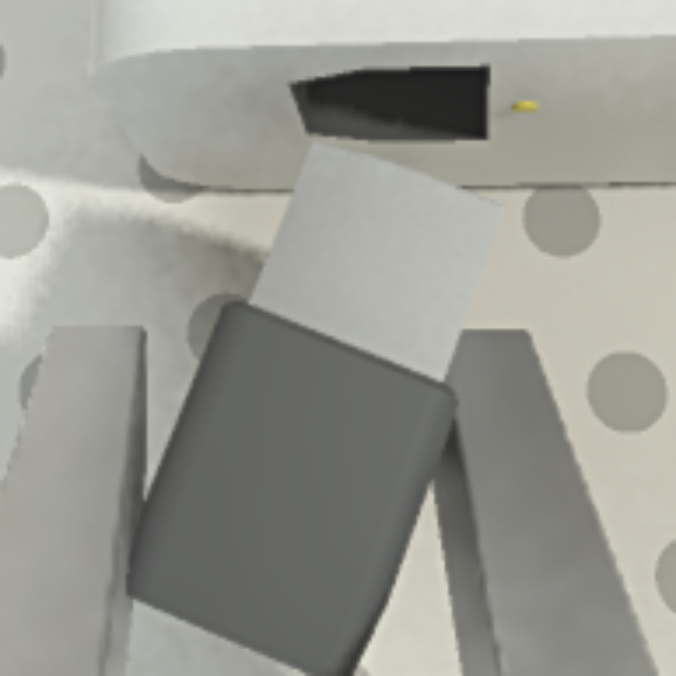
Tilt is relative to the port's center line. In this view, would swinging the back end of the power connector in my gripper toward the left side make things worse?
Yes
